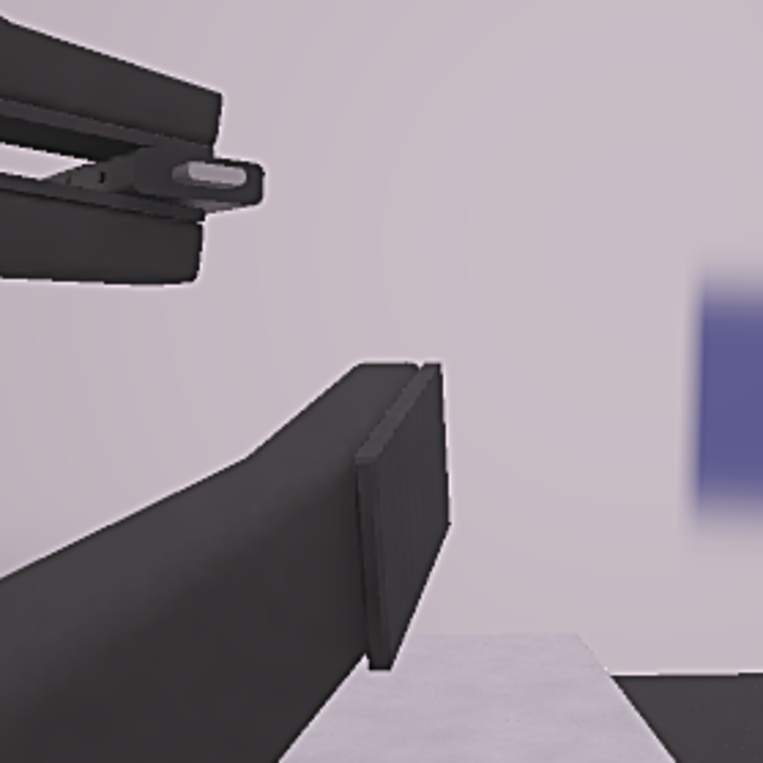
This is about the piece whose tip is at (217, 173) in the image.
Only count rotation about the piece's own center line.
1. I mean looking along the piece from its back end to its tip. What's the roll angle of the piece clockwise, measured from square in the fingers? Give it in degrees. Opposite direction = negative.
4
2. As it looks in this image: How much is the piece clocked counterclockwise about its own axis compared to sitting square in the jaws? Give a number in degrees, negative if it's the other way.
4
